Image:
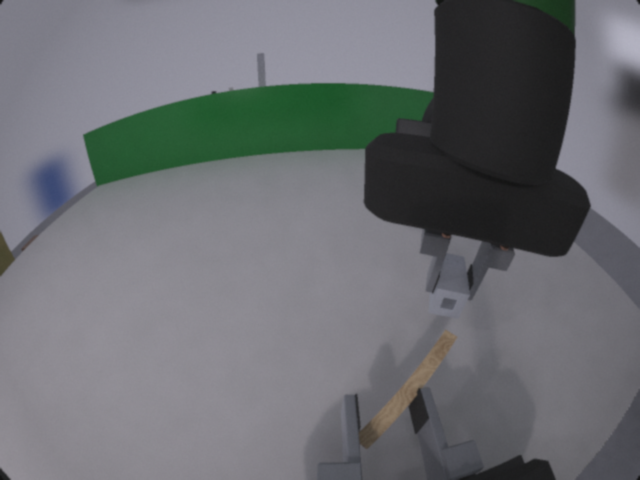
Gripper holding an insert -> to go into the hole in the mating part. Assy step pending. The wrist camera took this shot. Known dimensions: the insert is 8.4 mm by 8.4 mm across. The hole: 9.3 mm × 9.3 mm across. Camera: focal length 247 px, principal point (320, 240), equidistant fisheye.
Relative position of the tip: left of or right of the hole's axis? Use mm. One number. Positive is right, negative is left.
1
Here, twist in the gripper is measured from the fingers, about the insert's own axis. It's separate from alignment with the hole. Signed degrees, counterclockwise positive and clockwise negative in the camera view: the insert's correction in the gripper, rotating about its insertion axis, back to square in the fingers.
-10°
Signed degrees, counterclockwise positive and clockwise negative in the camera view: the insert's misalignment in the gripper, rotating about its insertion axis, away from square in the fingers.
10°
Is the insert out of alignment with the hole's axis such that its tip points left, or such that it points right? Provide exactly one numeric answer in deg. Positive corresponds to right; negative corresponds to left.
27
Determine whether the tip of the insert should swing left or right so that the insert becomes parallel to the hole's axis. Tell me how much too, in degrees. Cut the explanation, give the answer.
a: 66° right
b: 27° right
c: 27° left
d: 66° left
c
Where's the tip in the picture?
(449, 337)
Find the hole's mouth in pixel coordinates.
(448, 304)
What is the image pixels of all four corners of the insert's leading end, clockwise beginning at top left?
(445, 329), (457, 336), (453, 344), (441, 336)
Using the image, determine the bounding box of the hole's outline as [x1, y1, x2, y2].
[440, 298, 457, 310]
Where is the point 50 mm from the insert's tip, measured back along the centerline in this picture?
(396, 406)
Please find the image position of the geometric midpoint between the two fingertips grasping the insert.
(384, 400)
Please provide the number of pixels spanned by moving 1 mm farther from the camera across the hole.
1.1
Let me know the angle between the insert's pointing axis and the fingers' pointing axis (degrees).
50°
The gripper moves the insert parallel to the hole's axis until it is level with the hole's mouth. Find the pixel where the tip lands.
(449, 302)
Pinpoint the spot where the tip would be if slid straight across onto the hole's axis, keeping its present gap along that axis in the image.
(448, 338)
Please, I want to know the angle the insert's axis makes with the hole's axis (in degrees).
27°
